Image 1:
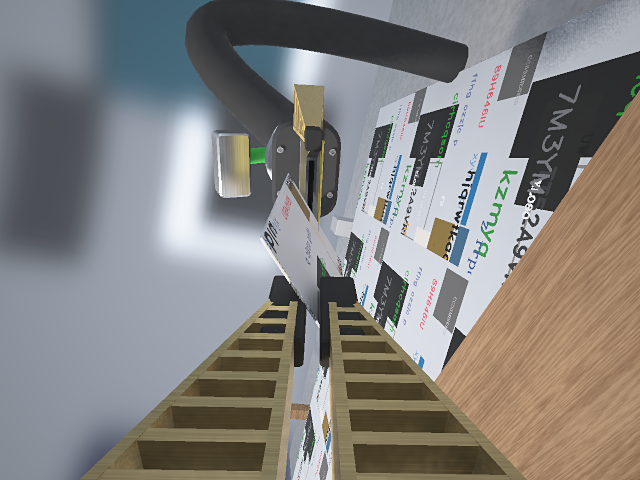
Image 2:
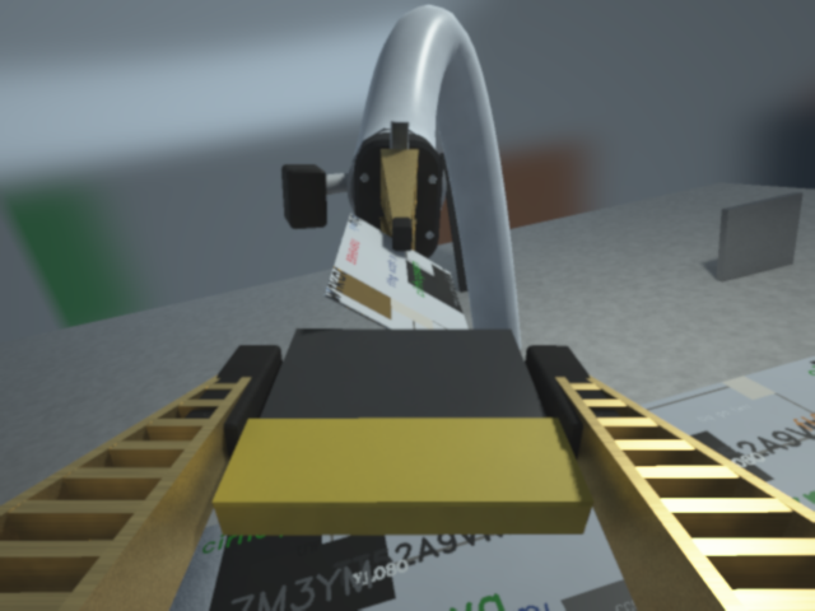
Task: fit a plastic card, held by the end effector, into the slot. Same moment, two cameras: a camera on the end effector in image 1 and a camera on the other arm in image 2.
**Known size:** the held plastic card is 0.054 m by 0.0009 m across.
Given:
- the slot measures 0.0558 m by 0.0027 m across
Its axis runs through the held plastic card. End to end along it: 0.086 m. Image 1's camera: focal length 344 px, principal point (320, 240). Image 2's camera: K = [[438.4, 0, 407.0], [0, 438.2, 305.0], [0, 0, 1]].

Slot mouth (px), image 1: (309, 214)
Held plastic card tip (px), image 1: (315, 219)
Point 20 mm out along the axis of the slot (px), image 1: (306, 228)
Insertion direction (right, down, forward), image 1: [0.04, -0.39, 0.92]
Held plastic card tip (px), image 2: (408, 339)
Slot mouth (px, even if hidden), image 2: (404, 337)
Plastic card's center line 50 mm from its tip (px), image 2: (403, 273)
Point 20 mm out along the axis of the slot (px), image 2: (404, 302)
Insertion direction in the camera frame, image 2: [0.01, 0.48, -0.87]
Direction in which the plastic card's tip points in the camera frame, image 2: [0.04, 0.44, -0.90]
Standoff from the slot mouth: 3.7 mm
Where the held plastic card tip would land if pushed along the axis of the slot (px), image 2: (409, 347)
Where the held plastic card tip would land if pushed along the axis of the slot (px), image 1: (315, 217)
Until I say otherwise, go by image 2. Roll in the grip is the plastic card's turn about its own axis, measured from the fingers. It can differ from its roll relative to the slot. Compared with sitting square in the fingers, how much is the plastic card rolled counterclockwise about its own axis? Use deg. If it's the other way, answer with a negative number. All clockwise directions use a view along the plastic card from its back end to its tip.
+30.9
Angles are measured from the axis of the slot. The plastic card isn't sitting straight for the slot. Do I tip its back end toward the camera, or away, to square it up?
Toward
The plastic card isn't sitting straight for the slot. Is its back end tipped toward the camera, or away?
Away
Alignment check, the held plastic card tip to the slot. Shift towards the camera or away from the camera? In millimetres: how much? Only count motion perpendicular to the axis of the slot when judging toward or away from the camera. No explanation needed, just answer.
Towards, 3.4 mm
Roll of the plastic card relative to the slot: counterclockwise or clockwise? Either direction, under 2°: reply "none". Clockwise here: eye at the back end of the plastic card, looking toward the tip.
Counterclockwise
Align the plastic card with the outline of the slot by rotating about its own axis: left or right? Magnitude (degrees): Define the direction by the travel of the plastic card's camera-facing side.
Left, 32.2°
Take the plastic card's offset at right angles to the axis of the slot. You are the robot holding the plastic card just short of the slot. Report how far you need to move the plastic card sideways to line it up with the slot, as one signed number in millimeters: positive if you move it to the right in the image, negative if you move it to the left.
-1.4 mm
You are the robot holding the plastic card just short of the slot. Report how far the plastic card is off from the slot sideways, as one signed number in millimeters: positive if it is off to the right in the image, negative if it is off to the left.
+1.4 mm
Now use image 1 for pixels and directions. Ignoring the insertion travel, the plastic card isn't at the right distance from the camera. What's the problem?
It's too far from the camera.
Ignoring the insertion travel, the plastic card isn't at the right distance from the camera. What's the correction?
Bring it closer to the camera.
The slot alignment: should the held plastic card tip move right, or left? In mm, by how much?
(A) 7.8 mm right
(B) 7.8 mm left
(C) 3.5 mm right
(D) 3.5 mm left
D
